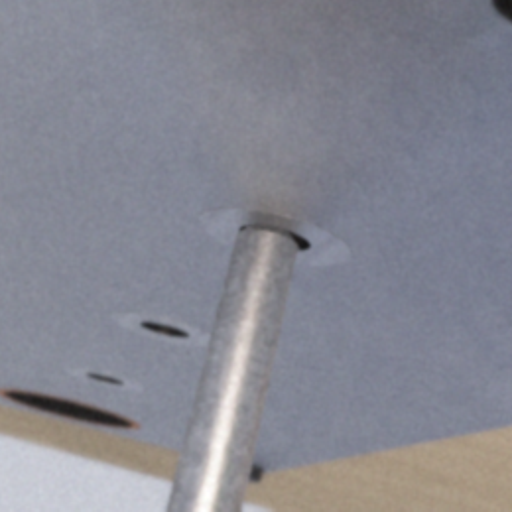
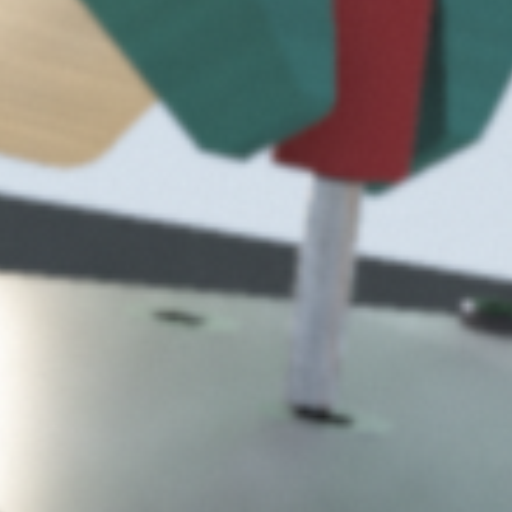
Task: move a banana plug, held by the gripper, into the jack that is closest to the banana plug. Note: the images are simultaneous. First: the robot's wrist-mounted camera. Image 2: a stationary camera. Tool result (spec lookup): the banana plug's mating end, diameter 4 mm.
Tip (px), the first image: (269, 232)
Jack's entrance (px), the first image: (275, 237)
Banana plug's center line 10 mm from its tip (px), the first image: (227, 410)
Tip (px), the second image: (308, 410)
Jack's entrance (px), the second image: (323, 418)
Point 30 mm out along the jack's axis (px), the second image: (373, 19)
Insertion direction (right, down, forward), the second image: [-0.11, 0.99, 0.06]
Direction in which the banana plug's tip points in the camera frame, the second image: [-0.12, 0.99, 0.02]
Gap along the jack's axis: 0 mm
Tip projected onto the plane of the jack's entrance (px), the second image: (307, 413)
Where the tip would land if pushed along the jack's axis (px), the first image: (270, 228)
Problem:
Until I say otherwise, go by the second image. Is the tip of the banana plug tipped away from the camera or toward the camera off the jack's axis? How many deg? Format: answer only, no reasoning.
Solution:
Toward, 2°
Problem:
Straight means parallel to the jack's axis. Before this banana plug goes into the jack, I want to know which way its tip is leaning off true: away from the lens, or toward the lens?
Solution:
Toward the lens
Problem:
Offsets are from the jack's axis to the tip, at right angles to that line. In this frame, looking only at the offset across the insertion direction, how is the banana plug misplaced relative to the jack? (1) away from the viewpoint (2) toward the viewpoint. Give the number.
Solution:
1
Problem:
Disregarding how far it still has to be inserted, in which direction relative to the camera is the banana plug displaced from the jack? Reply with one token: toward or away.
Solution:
away
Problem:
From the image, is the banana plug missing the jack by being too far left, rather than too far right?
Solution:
Yes
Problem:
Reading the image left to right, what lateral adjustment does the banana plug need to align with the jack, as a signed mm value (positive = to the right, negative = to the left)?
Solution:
+1 mm
